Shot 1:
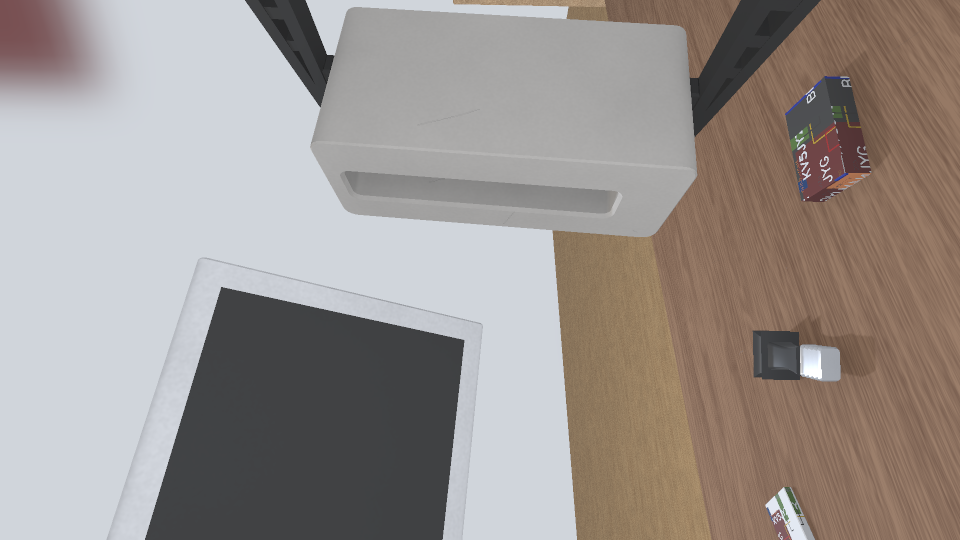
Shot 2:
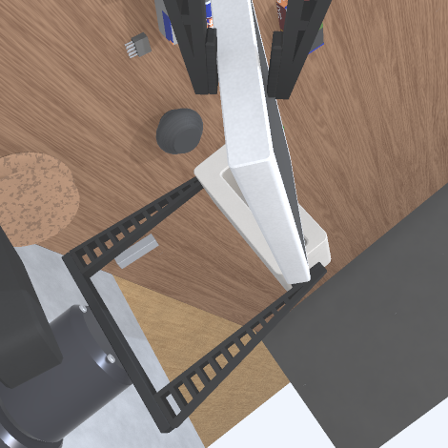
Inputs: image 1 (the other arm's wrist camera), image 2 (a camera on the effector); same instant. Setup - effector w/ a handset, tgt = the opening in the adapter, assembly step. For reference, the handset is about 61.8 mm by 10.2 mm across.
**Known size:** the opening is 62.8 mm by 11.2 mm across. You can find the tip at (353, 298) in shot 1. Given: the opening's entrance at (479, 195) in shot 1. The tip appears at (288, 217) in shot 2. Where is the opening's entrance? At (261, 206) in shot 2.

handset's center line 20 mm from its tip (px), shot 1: (335, 390)
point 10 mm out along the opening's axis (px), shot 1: (475, 233)
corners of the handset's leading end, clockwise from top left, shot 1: (201, 256), (483, 323), (465, 330), (200, 269)
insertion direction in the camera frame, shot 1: [0.10, -0.92, 0.37]
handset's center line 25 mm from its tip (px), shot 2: (280, 193)
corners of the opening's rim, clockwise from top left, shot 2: (219, 173), (235, 161), (308, 242), (290, 256)
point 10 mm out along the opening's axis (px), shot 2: (258, 198)
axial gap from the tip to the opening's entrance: 27.1 mm
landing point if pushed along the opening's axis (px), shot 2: (295, 237)
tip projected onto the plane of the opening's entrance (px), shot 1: (375, 192)
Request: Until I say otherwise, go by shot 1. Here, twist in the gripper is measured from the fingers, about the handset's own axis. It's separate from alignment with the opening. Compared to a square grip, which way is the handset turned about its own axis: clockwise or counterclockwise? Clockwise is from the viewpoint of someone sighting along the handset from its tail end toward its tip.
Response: counterclockwise
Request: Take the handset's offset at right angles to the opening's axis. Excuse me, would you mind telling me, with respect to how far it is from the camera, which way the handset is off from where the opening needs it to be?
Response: Too far from the camera
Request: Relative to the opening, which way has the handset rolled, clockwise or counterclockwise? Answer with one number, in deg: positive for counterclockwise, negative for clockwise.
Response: -30
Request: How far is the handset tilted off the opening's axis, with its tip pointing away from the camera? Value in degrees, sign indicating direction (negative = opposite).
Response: -1
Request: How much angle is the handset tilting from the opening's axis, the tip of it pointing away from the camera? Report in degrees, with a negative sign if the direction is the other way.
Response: -1
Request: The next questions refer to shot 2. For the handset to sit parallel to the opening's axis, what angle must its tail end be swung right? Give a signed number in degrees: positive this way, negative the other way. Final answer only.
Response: -1
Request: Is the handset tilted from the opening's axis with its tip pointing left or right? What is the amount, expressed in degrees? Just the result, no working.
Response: 1° left
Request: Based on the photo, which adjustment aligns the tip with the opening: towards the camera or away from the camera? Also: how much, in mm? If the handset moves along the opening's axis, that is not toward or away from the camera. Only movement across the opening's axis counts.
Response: 23.6 mm away
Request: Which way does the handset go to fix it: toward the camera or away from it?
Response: Away from the camera, 23.6 mm.
